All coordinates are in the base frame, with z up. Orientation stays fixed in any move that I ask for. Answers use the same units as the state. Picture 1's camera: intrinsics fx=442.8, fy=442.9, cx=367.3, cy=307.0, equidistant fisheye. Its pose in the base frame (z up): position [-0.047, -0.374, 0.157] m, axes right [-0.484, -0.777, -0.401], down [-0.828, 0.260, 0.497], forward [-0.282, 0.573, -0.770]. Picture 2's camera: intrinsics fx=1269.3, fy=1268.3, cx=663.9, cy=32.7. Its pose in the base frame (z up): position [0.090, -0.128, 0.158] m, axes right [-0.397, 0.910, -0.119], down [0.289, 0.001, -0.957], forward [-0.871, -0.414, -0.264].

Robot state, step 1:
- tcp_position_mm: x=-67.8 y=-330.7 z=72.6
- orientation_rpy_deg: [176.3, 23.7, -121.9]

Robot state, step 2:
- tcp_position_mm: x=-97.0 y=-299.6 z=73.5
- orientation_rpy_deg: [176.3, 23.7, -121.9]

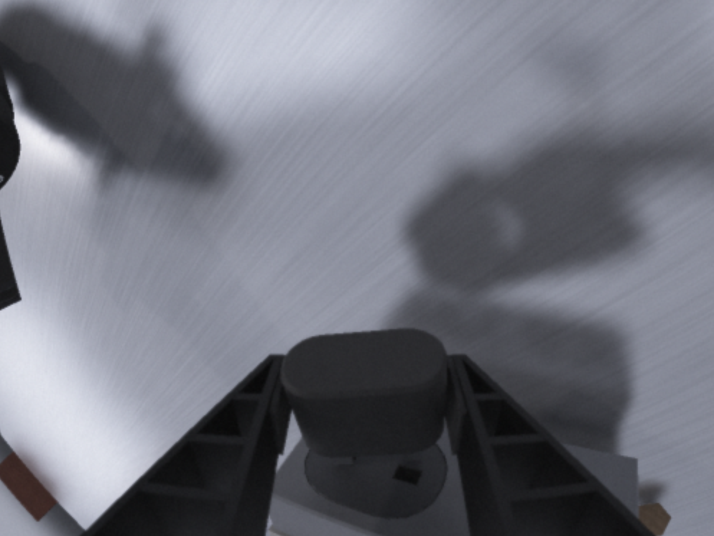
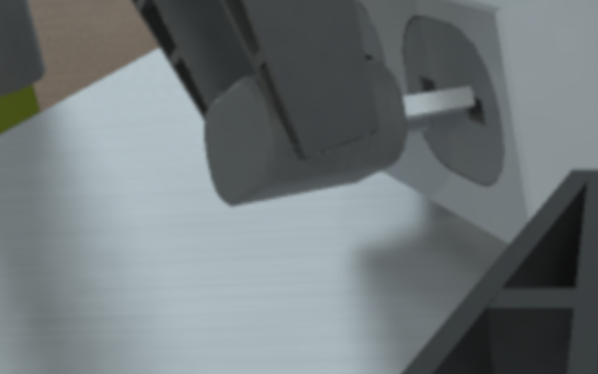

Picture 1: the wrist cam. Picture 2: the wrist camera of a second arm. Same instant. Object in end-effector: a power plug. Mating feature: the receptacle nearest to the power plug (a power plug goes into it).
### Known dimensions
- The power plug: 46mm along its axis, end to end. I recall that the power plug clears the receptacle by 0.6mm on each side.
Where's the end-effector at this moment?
x=-97.0 y=-299.6 z=73.5
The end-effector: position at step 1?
x=-67.8 y=-330.7 z=72.6
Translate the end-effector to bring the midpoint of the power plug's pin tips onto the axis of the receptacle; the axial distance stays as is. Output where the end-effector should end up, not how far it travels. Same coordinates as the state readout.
x=-97.0 y=-299.5 z=75.5
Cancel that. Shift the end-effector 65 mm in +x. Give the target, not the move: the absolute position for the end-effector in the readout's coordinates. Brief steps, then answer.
Now at x=-97.0 y=-299.6 z=73.5
Move by x=65.0 y=0.0 z=0.0
x: -97.0 + 65.0 = -32.0
y: -299.6 + 0.0 = -299.6
z: 73.5 + 0.0 = 73.5
Answer: x=-32.0 y=-299.6 z=73.5
